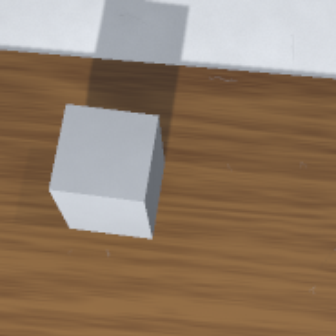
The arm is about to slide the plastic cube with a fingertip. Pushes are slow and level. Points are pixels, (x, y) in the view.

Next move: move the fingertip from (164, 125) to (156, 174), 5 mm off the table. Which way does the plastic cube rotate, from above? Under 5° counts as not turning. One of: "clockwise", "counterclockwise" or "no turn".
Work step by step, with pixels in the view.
In the view, it goes mostly down.
The center of mass is at (111, 175). Projected to the push's height, it's at (116, 190).
The push's line passes right of the center of mass.
Pushing down, right of the center of mass, turns it clockwise.
Answer: clockwise
